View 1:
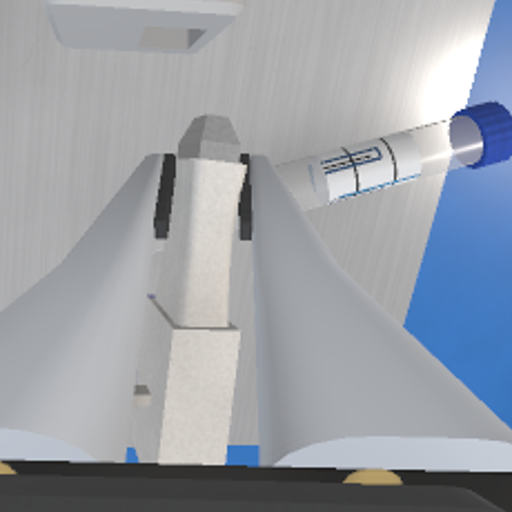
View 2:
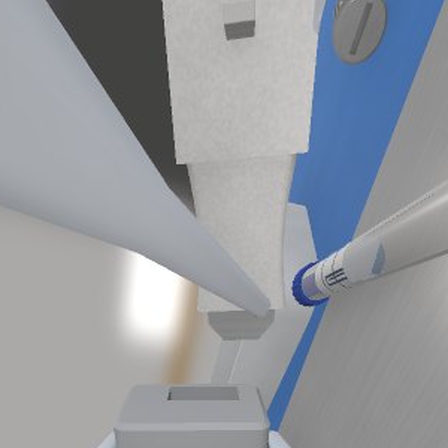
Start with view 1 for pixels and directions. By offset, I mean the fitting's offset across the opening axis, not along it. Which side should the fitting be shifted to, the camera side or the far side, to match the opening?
The camera side, 12 mm.

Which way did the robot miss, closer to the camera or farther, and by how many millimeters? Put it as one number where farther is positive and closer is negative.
+12 mm

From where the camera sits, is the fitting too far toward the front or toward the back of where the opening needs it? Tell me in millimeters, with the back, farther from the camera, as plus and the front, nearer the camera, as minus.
+12 mm

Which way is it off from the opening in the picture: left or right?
Right

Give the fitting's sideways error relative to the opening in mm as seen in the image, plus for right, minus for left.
+8 mm

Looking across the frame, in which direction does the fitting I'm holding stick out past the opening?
To the right.

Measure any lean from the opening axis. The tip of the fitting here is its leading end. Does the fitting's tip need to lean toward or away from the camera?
It needs to lean toward the camera.

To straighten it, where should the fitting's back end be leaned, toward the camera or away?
It should be leaned away from the camera.

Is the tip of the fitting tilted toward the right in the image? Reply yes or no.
yes

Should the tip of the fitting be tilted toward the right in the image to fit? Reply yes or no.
no

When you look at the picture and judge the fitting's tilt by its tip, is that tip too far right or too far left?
The tip is too far right.
